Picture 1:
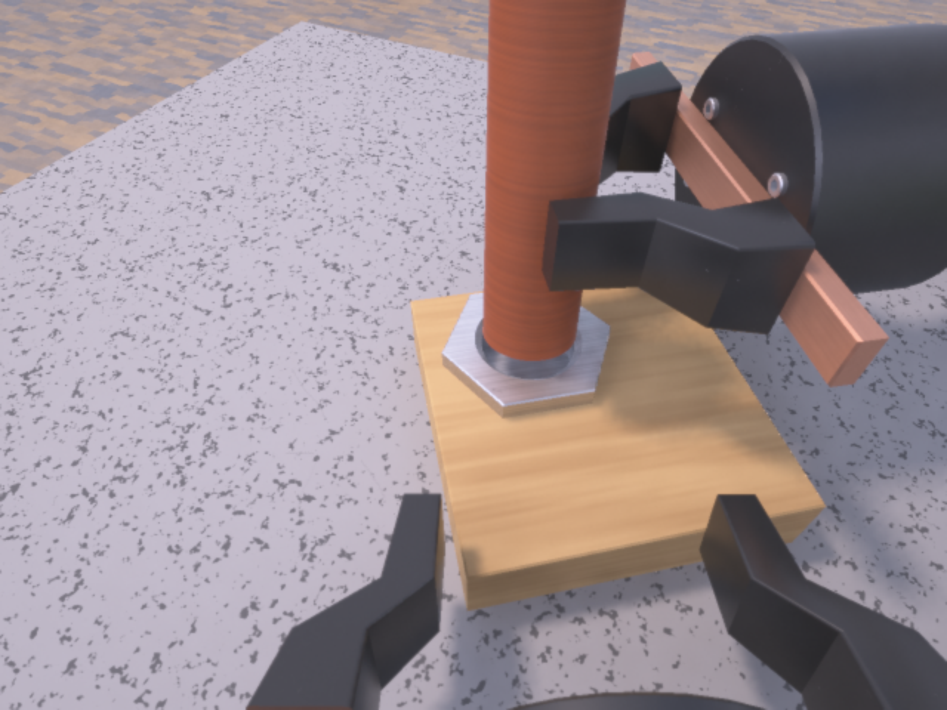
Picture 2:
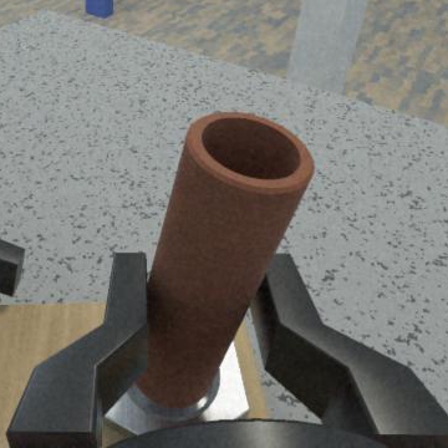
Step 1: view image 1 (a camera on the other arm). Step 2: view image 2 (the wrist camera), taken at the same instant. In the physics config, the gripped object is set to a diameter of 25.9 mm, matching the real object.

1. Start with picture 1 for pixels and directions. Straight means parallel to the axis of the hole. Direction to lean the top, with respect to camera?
Toward the camera.
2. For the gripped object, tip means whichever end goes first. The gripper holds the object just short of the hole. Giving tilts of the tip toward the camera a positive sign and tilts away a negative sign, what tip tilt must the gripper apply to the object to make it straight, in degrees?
-8°
